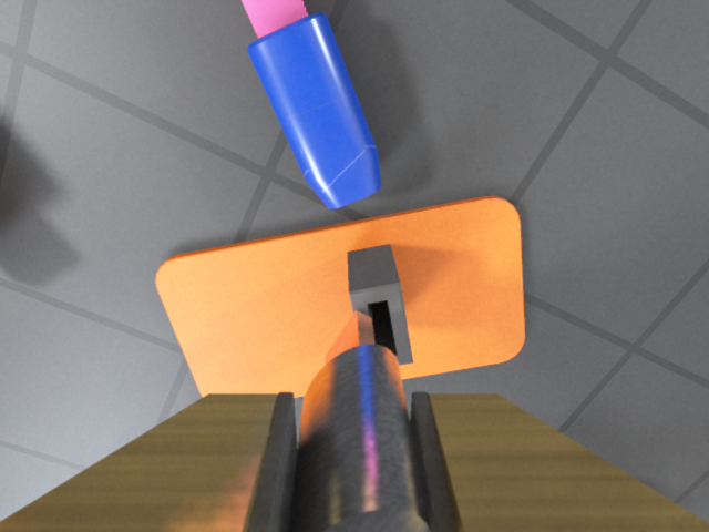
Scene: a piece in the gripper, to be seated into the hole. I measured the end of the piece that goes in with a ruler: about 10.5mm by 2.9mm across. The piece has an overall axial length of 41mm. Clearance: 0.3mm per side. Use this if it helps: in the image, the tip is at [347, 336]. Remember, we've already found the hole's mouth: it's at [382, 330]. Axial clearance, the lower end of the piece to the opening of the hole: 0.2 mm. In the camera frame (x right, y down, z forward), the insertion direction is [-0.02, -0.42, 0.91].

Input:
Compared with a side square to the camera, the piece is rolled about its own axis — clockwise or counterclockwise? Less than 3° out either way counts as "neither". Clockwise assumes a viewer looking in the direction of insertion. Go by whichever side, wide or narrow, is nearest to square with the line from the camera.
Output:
clockwise
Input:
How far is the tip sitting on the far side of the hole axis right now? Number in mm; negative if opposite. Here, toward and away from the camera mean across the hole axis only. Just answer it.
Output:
0.5
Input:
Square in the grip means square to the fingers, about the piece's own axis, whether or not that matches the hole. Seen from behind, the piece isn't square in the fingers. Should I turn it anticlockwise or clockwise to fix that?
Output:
anticlockwise
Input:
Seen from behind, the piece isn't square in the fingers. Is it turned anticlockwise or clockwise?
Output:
clockwise
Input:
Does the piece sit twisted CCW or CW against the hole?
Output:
It sits twisted 41.5° CW.
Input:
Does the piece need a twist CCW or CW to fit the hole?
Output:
It needs a 41.5° twist CCW.
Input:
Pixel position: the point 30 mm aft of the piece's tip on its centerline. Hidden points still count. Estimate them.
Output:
[352, 480]
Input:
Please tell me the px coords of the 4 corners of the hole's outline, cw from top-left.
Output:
[366, 303], [387, 300], [397, 355], [377, 358]
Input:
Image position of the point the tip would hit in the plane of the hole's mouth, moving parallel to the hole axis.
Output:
[347, 335]
